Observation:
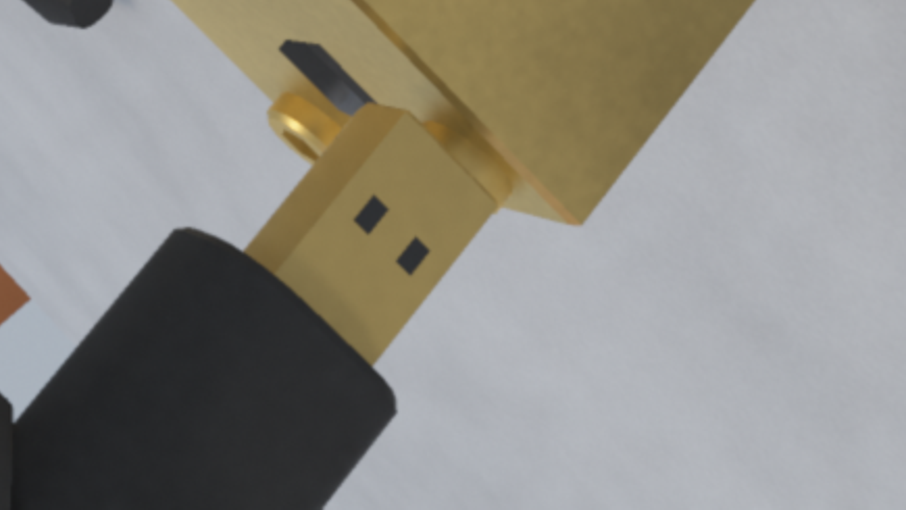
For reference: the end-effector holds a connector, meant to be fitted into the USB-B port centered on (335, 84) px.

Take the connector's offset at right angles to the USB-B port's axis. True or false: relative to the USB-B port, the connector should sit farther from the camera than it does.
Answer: True
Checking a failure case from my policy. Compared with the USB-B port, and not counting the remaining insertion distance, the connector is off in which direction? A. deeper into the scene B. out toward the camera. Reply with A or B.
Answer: B
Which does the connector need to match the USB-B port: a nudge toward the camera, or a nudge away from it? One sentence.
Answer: It needs a nudge away from the camera.
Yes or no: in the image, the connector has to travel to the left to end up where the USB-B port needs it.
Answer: Yes
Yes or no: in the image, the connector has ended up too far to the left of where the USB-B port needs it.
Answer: No
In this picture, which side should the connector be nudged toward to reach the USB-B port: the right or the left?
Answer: It should be nudged toward the left.
